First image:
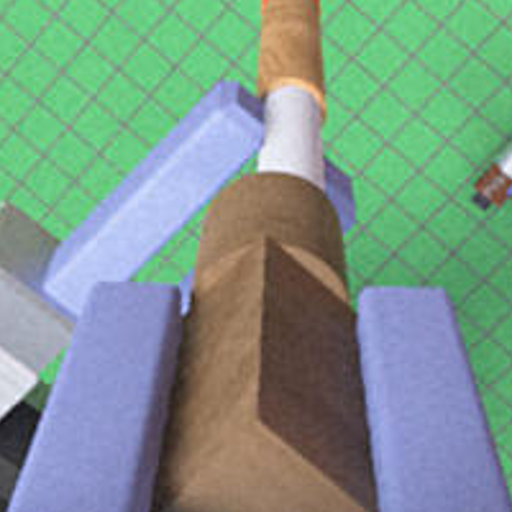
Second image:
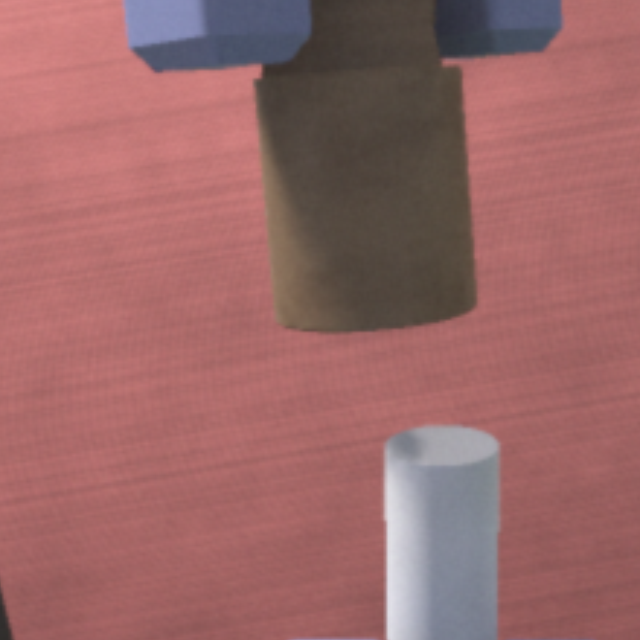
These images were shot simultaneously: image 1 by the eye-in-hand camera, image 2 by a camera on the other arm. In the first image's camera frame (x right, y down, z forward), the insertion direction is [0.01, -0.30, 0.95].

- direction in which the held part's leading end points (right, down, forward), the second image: [0.07, 0.99, 0.13]
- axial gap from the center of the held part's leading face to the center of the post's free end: 10.9 mm
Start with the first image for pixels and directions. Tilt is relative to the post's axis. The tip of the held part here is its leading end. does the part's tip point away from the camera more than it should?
yes
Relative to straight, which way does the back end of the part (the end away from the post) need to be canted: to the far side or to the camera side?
Far side
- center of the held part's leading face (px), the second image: [377, 313]
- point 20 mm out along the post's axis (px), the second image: [441, 211]
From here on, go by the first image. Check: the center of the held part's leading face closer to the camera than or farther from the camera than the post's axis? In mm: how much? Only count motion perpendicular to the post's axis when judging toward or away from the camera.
5.6 mm closer
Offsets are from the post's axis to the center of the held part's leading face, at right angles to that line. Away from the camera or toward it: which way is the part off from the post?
toward
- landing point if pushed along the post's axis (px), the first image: [273, 192]
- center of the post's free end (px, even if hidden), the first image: [291, 229]
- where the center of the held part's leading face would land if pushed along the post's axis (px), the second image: [378, 434]
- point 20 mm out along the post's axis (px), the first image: [290, 321]
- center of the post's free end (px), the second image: [442, 444]
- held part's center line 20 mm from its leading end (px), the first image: [269, 320]
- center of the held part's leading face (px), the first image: [272, 236]
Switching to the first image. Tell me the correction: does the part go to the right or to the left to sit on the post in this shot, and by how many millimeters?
To the right, 2.4 millimeters
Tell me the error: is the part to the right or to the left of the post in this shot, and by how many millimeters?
To the left, 2.4 millimeters
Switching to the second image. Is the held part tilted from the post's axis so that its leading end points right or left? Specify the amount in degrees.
4 degrees right
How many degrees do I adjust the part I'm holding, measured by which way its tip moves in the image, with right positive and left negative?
-4°
